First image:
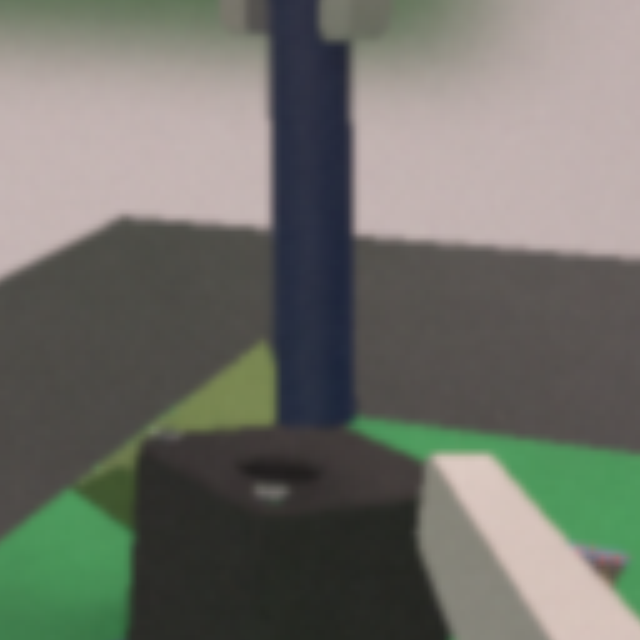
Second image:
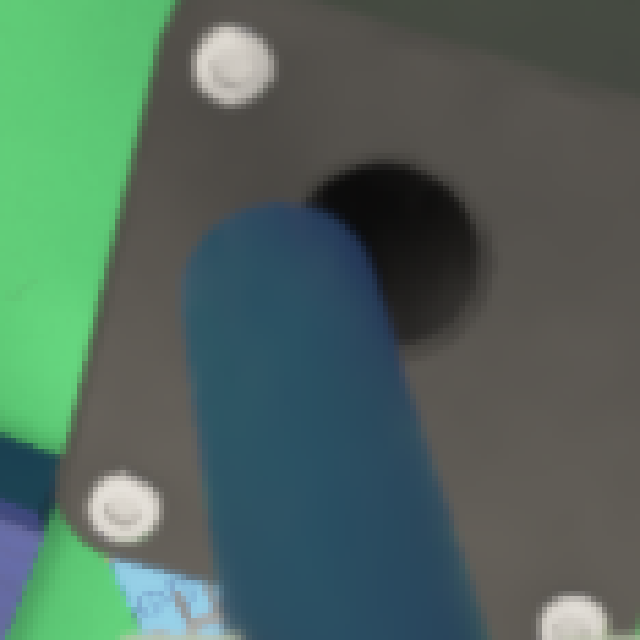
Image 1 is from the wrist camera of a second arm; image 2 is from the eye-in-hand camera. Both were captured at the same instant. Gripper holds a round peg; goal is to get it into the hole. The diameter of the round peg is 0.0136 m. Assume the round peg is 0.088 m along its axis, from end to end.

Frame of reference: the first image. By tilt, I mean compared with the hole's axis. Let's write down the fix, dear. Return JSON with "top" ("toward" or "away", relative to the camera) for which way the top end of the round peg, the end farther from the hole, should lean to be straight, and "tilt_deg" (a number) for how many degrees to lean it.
{"top": "toward", "tilt_deg": 6.2}
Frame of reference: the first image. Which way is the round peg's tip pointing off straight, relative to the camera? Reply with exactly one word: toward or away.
toward
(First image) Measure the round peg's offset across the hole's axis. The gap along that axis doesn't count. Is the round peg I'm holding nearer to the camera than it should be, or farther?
It's nearer than it should be.
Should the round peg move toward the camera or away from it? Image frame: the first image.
away
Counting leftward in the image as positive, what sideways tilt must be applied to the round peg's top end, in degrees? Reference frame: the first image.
-6.3°
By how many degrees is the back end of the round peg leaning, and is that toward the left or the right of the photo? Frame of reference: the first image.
6.3°, toward the left.
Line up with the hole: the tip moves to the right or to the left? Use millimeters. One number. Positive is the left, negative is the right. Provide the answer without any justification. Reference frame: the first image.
5.1
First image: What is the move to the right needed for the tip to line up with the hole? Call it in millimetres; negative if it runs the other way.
-5.1
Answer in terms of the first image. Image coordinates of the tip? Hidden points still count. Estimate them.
[315, 421]
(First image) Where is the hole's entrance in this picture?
[281, 468]
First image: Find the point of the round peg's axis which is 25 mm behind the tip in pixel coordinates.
[313, 271]
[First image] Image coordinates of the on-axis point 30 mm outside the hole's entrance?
[296, 297]
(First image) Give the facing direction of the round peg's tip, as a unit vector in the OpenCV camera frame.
[0.04, 0.98, 0.20]
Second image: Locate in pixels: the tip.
[278, 298]
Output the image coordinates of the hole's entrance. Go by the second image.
[384, 260]
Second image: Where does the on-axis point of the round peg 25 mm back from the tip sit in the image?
[308, 434]
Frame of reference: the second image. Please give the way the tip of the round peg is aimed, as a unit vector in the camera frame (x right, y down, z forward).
[-0.17, -0.47, 0.86]
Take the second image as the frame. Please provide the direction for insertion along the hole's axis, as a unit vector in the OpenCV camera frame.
[-0.02, -0.46, 0.89]
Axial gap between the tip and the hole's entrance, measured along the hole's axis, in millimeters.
10.1 mm
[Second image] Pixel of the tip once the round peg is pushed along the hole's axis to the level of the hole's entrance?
[289, 253]
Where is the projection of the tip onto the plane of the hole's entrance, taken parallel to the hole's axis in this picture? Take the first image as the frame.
[309, 479]
